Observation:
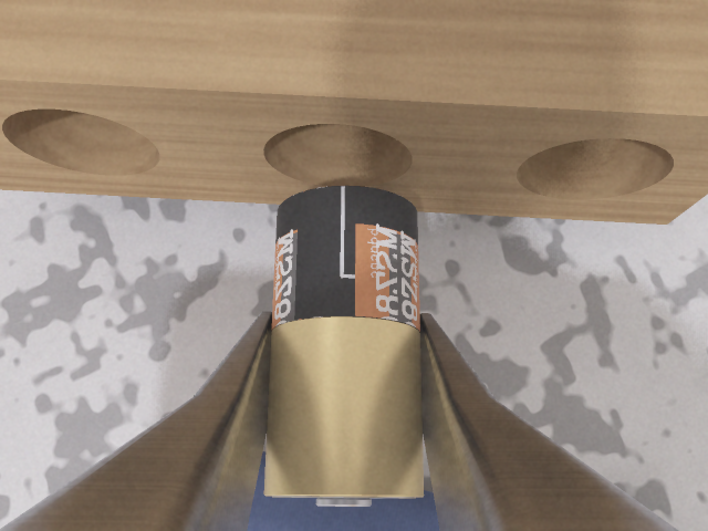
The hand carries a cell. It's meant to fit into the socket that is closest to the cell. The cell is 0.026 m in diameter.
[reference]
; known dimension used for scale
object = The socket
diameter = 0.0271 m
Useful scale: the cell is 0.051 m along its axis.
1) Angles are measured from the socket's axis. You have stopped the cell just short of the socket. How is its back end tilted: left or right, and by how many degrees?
Right, 2°
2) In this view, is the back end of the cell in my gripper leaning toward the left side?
No
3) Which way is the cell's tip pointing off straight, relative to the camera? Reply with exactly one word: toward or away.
away
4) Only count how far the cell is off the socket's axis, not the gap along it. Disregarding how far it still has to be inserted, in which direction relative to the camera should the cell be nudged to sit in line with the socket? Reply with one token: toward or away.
toward
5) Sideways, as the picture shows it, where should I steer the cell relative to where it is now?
Further left
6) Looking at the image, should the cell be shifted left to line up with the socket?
Yes
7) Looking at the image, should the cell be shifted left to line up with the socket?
Yes
